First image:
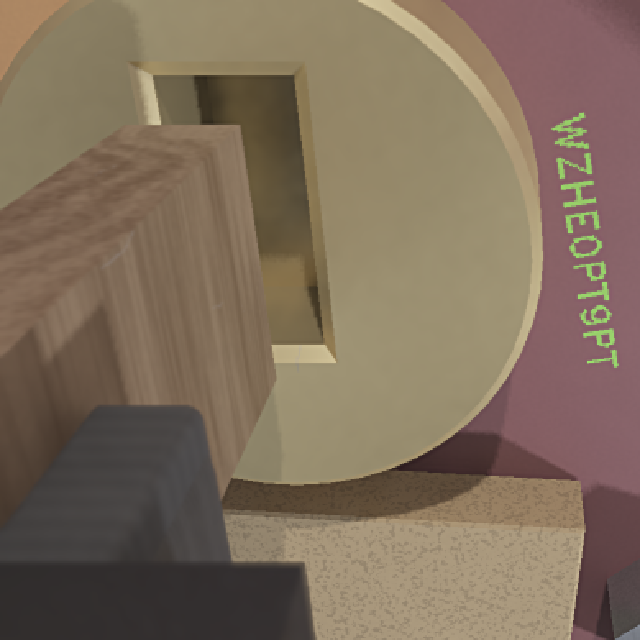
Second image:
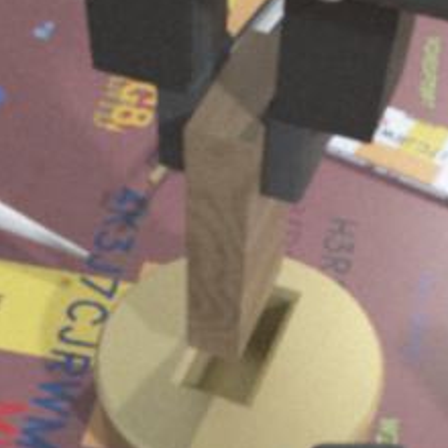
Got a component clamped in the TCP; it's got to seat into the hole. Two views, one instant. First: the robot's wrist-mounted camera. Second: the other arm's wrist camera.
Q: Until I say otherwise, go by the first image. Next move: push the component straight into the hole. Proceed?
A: Yes. It's lined up and straight, so slide it straight in.
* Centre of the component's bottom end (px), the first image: (206, 260)
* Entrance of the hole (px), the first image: (240, 224)
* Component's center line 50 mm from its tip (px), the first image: (16, 507)
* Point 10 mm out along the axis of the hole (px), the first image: (219, 252)
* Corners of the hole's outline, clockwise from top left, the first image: (146, 78), (290, 78), (321, 350), (197, 350)
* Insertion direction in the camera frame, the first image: [0.00, -0.49, 0.87]
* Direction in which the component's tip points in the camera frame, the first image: [0.00, -0.49, 0.87]
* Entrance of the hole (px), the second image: (238, 336)
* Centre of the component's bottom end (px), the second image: (235, 306)
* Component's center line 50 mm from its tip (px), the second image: (246, 143)
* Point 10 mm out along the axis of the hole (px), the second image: (240, 311)
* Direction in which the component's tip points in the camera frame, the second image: [-0.03, 0.53, 0.85]
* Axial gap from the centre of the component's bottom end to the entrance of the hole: 11.7 mm
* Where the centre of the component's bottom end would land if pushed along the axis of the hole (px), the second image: (234, 335)
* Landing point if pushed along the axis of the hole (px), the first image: (232, 227)
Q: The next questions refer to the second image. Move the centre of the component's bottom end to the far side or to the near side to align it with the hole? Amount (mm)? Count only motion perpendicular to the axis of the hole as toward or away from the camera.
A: 0.0 mm
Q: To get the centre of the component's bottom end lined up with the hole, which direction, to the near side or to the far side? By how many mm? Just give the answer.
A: 0.0 mm
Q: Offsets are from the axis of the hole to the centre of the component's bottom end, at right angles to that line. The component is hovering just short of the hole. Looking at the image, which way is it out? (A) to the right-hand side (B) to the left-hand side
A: B
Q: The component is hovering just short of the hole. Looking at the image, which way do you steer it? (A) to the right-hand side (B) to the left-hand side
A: A
